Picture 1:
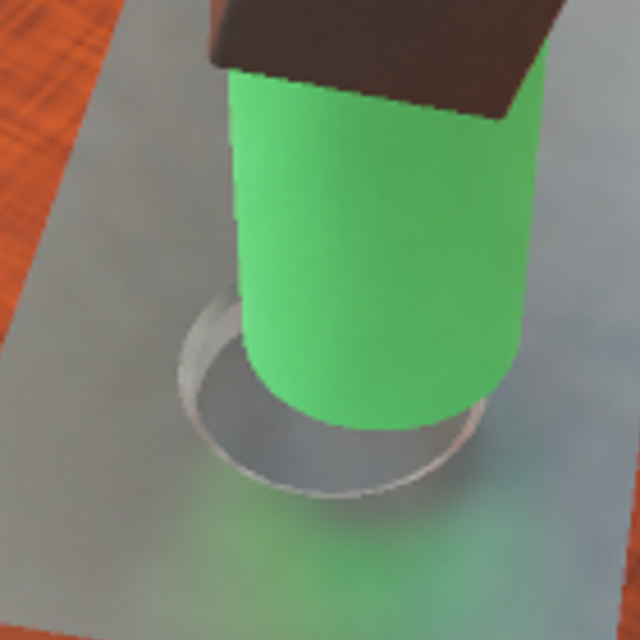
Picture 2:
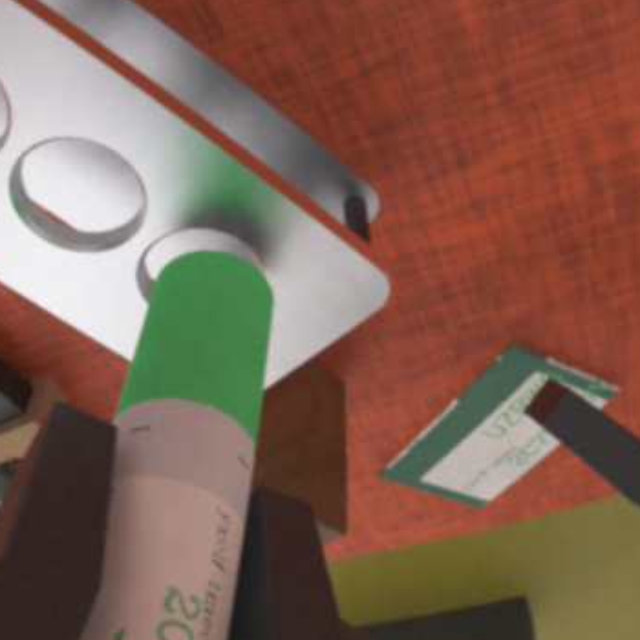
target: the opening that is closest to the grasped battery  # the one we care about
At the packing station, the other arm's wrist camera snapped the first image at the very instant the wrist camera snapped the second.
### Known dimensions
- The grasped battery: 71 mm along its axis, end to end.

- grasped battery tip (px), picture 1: (380, 328)
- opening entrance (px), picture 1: (333, 369)
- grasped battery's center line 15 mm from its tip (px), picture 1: (383, 184)
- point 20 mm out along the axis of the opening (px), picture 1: (335, 195)
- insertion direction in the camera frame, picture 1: [0.09, 0.59, 0.80]
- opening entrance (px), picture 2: (202, 282)
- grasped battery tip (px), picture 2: (213, 296)
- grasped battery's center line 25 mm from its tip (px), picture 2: (190, 406)
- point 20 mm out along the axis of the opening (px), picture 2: (190, 363)
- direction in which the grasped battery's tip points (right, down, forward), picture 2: [0.18, -0.64, 0.74]
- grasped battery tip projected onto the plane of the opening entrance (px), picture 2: (217, 272)
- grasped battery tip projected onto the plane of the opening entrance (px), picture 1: (378, 380)
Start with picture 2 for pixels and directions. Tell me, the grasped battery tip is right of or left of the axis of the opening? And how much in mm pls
2 mm right
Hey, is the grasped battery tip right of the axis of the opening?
yes
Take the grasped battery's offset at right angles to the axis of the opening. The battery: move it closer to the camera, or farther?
Farther
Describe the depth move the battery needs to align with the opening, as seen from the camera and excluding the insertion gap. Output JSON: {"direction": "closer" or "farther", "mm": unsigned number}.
{"direction": "farther", "mm": 3}
